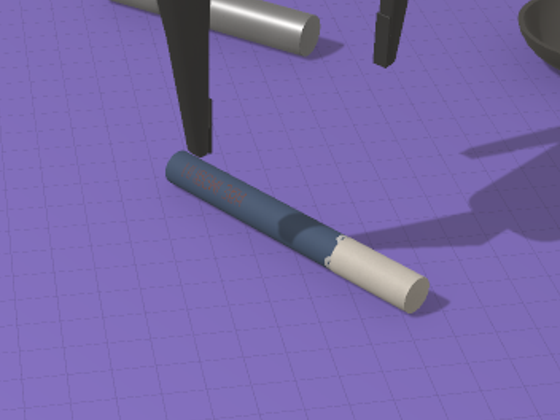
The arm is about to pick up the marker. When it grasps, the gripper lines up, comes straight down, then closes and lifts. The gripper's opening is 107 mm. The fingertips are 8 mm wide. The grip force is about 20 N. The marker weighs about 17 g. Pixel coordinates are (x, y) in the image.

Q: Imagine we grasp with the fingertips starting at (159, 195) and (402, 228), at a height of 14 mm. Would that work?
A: No.
